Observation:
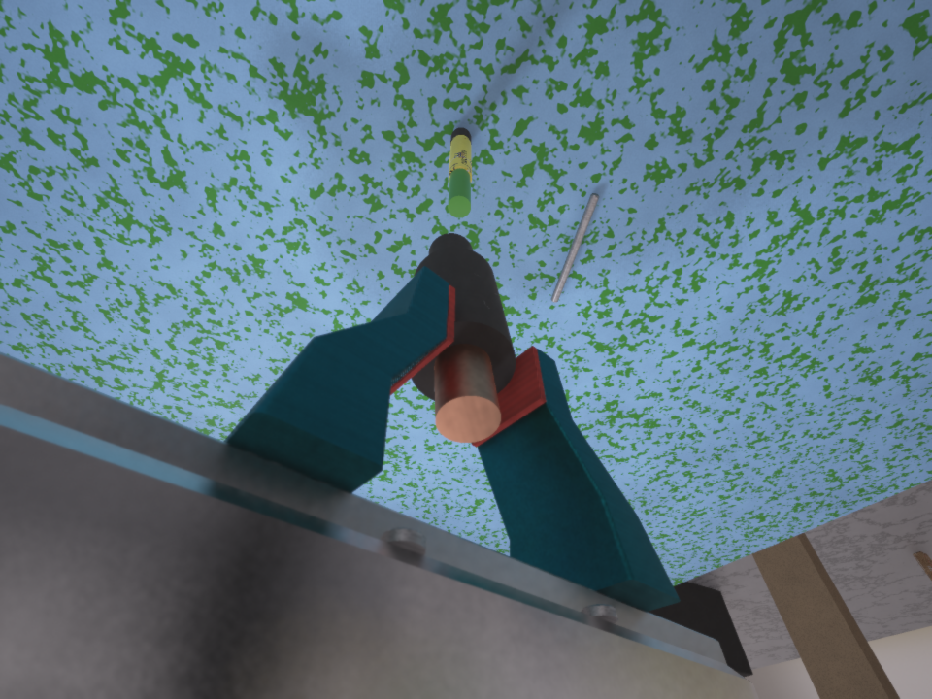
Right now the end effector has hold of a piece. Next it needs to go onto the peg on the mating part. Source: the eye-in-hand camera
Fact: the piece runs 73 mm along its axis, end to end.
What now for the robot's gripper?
Swing the piece's back end 4° to the left and 6° further from the camera, pivoting on its leading end. Move the piece 2 mm to the right and 3 mm nearer to the camera. Then slide it straight on.
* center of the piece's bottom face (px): (450, 253)
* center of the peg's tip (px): (459, 207)
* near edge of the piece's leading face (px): (451, 232)
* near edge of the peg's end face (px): (459, 195)
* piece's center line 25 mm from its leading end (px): (454, 292)
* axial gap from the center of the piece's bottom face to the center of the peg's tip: 28 mm
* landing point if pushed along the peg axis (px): (452, 214)
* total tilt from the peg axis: 7°
